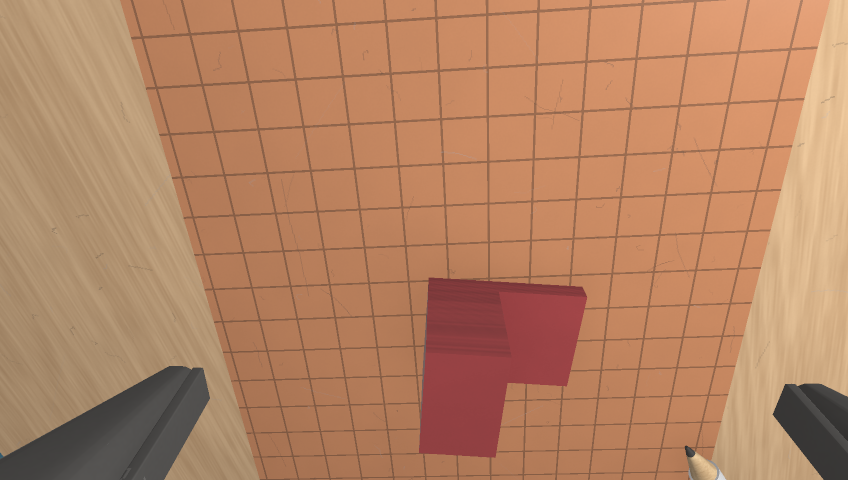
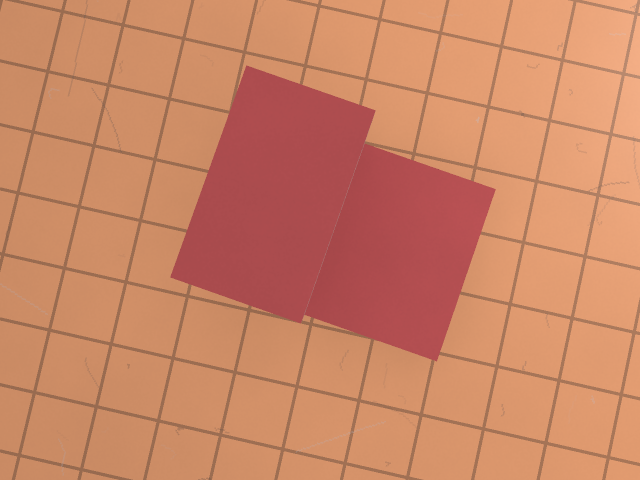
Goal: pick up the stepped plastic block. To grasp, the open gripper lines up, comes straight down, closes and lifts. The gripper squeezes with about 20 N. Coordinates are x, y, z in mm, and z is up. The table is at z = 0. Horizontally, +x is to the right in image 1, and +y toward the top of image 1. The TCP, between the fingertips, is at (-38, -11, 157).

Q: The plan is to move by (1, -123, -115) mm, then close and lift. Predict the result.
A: It's held firmly, and lifts cleanly.

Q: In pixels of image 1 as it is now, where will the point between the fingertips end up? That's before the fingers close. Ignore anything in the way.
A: (455, 419)

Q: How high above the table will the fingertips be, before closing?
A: 42 mm

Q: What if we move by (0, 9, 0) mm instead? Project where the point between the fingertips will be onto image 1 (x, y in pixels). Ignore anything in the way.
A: (492, 345)

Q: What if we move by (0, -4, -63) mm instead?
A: (469, 246)
